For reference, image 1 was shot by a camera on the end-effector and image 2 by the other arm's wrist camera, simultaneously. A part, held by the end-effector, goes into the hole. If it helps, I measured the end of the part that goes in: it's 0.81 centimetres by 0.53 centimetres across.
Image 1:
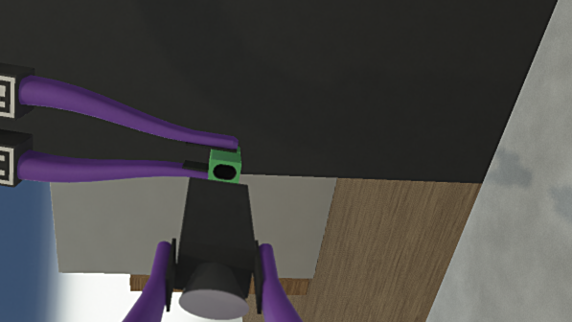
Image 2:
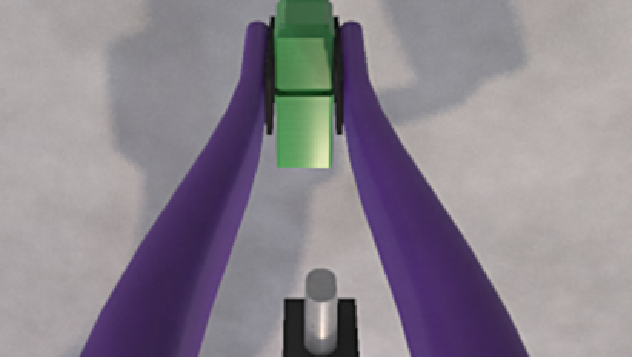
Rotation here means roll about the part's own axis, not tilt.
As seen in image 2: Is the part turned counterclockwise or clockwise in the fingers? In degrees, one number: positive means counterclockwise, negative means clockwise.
7

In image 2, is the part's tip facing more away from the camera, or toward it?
Toward

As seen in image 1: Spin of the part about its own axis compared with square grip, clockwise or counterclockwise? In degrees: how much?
Clockwise, 7°
